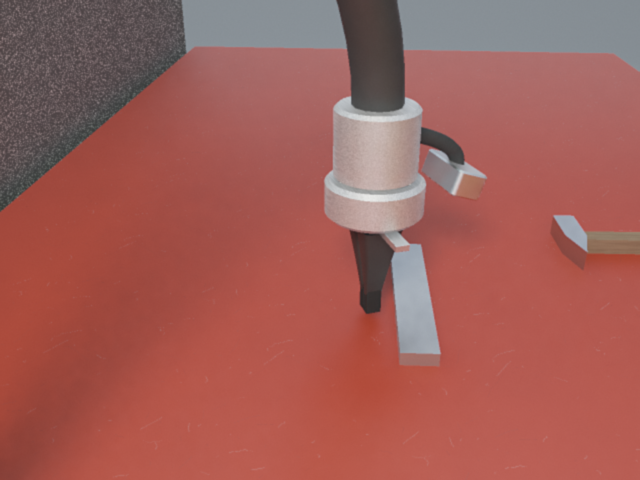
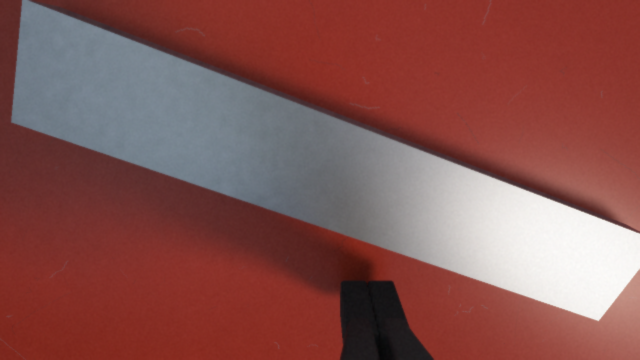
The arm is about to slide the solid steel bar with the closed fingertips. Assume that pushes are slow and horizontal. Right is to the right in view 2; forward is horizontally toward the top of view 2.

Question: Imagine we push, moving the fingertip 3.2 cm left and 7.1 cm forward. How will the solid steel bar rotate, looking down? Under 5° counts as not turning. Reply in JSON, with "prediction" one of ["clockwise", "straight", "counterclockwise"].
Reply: {"prediction": "clockwise"}
